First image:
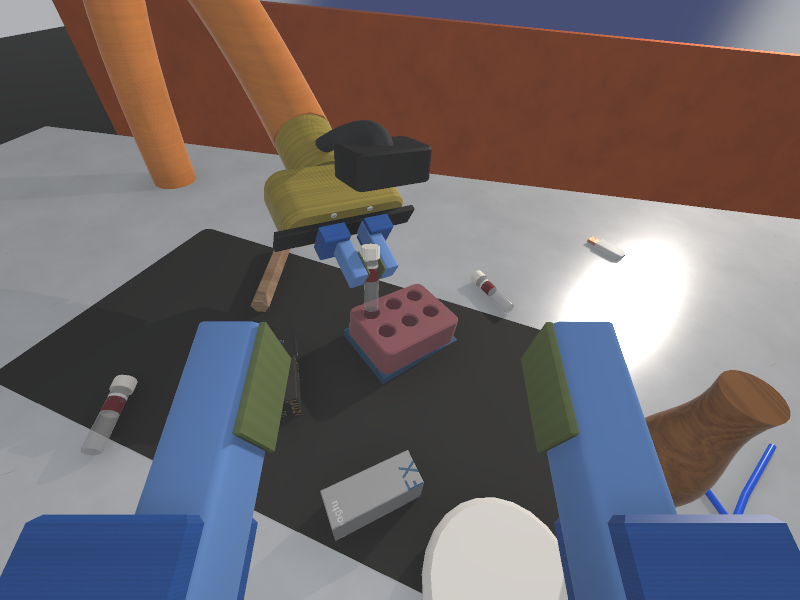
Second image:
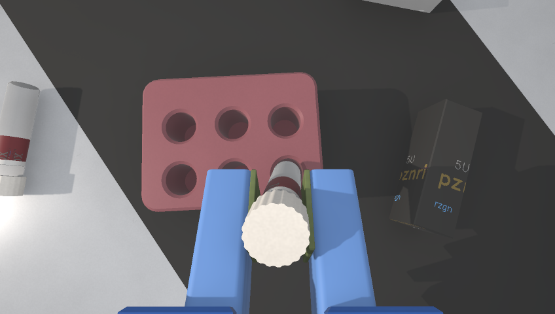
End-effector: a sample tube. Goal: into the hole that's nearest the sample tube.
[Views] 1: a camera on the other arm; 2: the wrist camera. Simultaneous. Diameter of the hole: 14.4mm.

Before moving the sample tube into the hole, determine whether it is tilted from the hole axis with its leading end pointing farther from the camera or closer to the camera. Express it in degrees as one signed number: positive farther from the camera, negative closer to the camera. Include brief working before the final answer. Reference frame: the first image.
If it were straight, the sample tube would be seen about 47° from end-on
It's seen about 63° from end-on
Its rear end leans 63 - 47 = 16° farther from the camera, so its leading end points closer to the camera
Answer: -16

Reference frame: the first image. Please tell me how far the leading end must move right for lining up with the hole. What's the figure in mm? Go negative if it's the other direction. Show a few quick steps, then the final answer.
Leading end at (371, 309), hole at (370, 312)
Gap along the axis ≈ 3.5 mm
Pushed straight in, it lands at (371, 311)
Its miss has a component of 0.7 px right
Scale that way ≈ 1.12 px/mm
Offset = 0.7 / 1.12 = 0.6 mm
Answer: -0.6
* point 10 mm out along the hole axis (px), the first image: (371, 304)
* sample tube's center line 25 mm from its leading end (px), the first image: (371, 283)
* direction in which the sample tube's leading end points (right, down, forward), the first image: [-0.02, 0.90, 0.44]
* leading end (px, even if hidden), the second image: (286, 174)
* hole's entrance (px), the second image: (288, 173)
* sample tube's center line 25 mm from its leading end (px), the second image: (283, 191)
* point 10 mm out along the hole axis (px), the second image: (289, 172)
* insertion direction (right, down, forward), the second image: [0.00, 0.12, 0.99]
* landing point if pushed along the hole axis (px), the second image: (286, 174)
